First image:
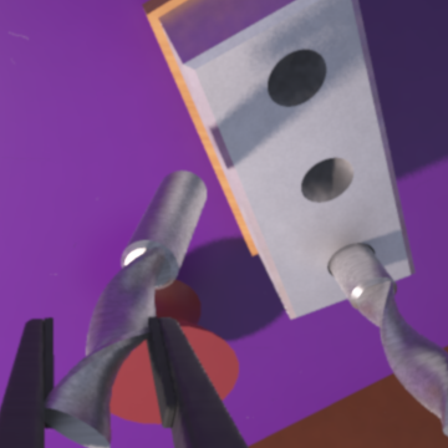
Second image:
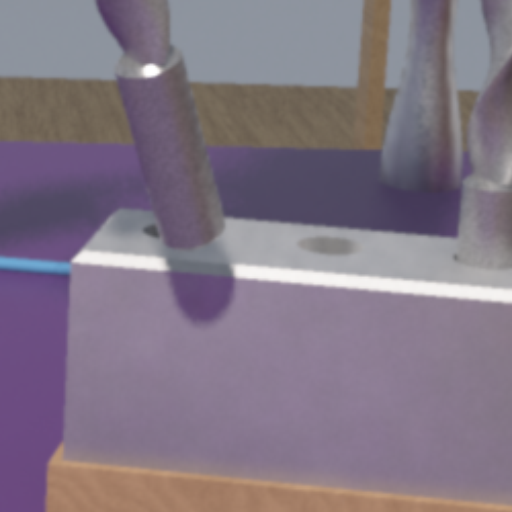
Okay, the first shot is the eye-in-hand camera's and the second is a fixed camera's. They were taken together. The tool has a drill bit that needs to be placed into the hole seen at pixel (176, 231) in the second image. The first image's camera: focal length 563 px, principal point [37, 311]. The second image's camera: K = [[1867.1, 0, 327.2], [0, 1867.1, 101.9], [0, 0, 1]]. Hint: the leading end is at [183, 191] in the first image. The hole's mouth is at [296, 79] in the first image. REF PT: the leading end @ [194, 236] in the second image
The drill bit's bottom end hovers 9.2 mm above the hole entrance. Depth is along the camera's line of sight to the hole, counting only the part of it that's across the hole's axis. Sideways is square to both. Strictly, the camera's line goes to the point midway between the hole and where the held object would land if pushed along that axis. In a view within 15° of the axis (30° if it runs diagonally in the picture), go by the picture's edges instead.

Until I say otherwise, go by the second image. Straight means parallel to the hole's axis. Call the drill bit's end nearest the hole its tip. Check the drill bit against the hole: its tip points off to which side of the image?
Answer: Right
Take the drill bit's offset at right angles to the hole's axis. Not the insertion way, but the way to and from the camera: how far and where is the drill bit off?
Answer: 37 mm too close to the camera
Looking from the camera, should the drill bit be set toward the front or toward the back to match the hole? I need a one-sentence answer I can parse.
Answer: It should be set toward the back.
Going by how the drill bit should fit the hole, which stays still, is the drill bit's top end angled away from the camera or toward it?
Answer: The top end is angled 16 degrees toward the camera.
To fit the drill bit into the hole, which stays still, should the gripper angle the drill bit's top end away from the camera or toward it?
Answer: Angle the top end 16 degrees away from the camera.
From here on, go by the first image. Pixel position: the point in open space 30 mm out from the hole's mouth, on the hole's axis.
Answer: [343, 129]
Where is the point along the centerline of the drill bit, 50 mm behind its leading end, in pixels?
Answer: [135, 294]
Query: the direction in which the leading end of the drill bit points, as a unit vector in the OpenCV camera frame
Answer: [0.38, -0.59, 0.71]
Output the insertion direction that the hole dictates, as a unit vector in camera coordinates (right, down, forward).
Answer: [0.01, -0.66, 0.75]
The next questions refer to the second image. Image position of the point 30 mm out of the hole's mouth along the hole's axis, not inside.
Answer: [183, 94]
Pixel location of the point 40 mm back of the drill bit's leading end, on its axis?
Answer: [146, 53]
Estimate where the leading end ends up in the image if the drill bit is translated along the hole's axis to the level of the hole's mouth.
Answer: [191, 281]
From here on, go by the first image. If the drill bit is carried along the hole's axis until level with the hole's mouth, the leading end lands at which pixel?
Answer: [177, 175]
